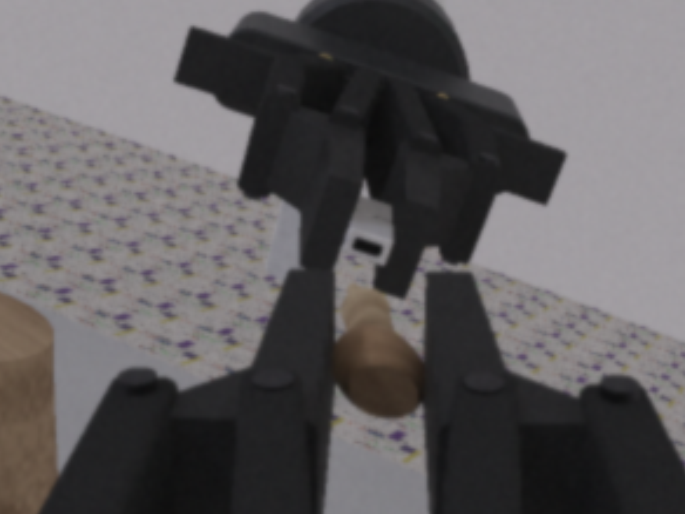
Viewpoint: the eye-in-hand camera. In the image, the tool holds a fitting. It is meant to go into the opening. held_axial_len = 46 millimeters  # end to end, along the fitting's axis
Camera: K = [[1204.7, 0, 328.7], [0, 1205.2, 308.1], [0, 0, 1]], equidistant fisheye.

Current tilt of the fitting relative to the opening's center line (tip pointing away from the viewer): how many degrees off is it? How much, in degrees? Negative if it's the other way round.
4.8

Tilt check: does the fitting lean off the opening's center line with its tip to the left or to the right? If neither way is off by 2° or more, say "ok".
Left

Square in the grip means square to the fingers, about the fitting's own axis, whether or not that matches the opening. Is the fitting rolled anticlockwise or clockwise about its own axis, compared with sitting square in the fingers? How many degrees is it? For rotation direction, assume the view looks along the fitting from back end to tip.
Clockwise, 26.0°
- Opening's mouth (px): (367, 247)
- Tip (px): (361, 293)
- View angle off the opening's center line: 19.4°
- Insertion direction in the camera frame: [0.04, -0.38, 0.92]
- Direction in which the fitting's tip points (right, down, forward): [-0.04, -0.30, 0.95]
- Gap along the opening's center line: 26.4 mm
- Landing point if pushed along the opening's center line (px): (363, 242)
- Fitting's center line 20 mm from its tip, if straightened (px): (359, 340)
